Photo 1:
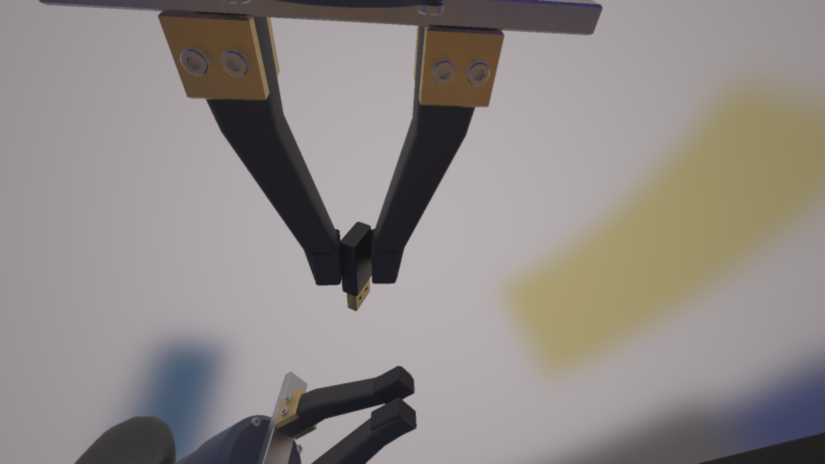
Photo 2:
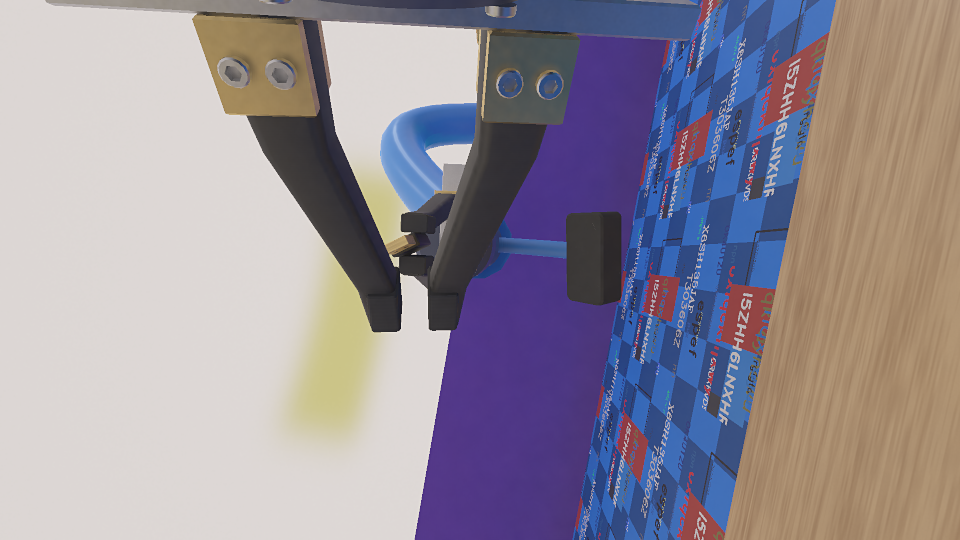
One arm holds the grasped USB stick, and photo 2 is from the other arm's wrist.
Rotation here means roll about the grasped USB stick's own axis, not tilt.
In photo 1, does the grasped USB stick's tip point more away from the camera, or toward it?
away

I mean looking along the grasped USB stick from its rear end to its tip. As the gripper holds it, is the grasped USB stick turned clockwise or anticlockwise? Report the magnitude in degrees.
clockwise, 28 deg

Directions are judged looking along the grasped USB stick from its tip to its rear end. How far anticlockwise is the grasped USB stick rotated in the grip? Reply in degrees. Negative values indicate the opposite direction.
28

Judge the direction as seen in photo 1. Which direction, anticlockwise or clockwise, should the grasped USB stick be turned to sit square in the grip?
anticlockwise

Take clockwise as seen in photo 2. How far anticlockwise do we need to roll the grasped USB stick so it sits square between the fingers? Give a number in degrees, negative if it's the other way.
-28

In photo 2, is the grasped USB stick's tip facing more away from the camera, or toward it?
toward
